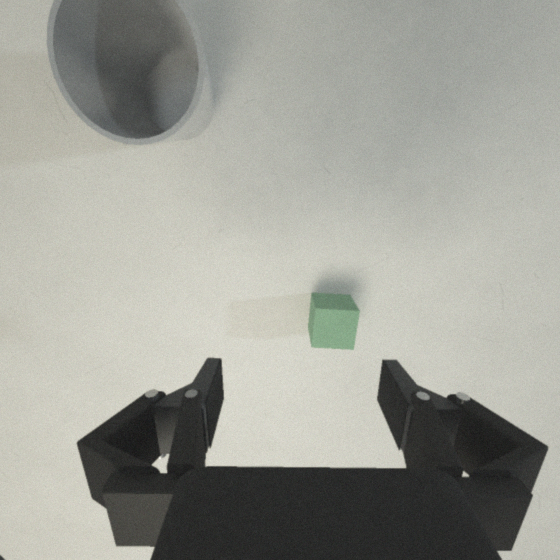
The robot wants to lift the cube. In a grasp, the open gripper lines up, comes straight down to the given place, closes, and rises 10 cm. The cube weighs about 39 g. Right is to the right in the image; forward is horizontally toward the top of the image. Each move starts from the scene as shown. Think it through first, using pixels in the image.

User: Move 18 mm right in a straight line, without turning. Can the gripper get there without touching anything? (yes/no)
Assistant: Path of the gripper's tip: (301, 379) to (338, 379)
Height above the table: 126 mm to 126 mm
Nothing is in the way.
Answer: yes

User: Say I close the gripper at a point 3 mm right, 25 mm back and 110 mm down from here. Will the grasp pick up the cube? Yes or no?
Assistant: Open fingertips: (251, 321) and (339, 322)
Their height above the table: 16 mm
Way in: a finger hits the cube at (345, 320).
Answer: No

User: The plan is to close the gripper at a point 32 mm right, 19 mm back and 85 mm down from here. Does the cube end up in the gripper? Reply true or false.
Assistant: Open fingertips: (285, 330) and (383, 331)
Their height above the table: 41 mm
Way in: clear.
Between the pads: nothing. They close 6 mm short of it.
Answer: false

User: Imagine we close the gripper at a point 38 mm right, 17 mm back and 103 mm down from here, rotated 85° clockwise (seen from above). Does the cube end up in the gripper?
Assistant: Open fingertips: (337, 274) and (339, 356)
Their height above the table: 23 mm
Way in: clear.
The fingers overlap it by 12 mm from their tips.
Width at the pads: 36 mm
Once gripped, the pads press on it head-on.
Weight: about 39 g
Center of mass: (331, 319), 6 mm horizontally from the middle of where it's gripped
The pads can hold that.
Answer: Yes

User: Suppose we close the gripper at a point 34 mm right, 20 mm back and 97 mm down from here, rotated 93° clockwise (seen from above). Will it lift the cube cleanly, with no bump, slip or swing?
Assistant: Open fingertips: (329, 363) and (340, 280)
Their height above the table: 29 mm
Way in: clear.
The fingers overlap it by 6 mm from their tips.
Width at the pads: 34 mm
Once gripped, the pads press on it head-on.
Weight: about 39 g
Center of mass: (331, 319), 1 mm horizontally from the middle of where it's gripped
The pads can hold that.
Answer: Yes.

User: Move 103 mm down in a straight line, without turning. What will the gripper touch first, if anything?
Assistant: Path of the gripper's tip: (301, 379) to (293, 298)
Height above the table: 126 mm to 23 mm
After 93 mm, a finger hits the cube at (342, 309).
Answer: The cube

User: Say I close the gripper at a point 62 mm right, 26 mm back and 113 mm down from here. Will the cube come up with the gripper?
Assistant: Open fingertips: (319, 321) and (406, 322)
Their height above the table: 13 mm
Way in: a finger hits the cube at (321, 346).
Answer: No.

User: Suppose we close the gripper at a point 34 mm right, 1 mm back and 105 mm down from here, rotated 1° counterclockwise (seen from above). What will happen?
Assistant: Open fingertips: (288, 299) and (380, 298)
Their height above the table: 21 mm
Way in: clear.
The fingers overlap it by 14 mm from their tips.
Width at the pads: 35 mm
Once gripped, the pads press on it head-on.
Weight: about 39 g
Center of mass: (331, 319), 15 mm horizontally from the middle of where it's gripped
The pads can hold that.
Answer: It's held firmly, and lifts cleanly.
